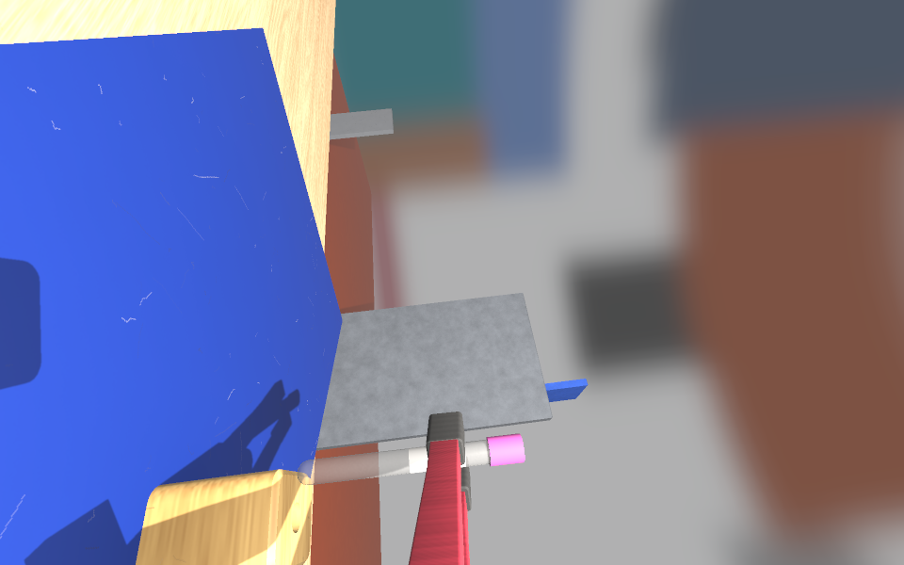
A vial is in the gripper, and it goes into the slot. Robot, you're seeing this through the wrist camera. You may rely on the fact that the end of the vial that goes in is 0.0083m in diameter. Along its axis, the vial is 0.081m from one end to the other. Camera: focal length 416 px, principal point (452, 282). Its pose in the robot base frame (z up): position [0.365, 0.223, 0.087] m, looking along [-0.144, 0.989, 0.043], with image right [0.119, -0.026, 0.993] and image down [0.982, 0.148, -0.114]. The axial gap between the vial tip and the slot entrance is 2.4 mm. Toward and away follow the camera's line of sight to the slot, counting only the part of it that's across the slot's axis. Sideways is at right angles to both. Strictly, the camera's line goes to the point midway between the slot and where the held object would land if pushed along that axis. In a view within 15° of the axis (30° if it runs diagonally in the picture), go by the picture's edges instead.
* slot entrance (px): (296, 517)
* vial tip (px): (297, 473)
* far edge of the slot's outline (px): (300, 516)
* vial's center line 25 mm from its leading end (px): (368, 465)
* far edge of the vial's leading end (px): (299, 473)
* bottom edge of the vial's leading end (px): (297, 479)
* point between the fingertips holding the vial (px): (449, 446)
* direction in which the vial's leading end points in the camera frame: [-0.99, 0.09, -0.05]
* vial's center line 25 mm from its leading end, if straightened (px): (368, 464)

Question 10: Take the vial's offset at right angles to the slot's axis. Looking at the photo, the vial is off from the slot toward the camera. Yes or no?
Yes

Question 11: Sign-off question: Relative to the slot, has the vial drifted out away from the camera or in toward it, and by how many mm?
In toward the camera, 6.6 mm

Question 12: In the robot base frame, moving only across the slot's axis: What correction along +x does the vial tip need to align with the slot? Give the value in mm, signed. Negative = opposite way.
15.3

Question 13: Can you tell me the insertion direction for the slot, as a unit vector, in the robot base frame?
[0.00, 0.00, -1.00]

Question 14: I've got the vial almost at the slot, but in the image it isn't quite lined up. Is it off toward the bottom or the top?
top

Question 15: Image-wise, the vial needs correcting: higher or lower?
Lower

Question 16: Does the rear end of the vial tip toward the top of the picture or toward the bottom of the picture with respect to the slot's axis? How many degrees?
1° down

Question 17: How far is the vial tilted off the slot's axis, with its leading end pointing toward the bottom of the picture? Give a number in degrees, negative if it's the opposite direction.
-1

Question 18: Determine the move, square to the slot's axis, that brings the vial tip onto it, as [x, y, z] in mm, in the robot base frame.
[15.3, 2.4, 0.0]
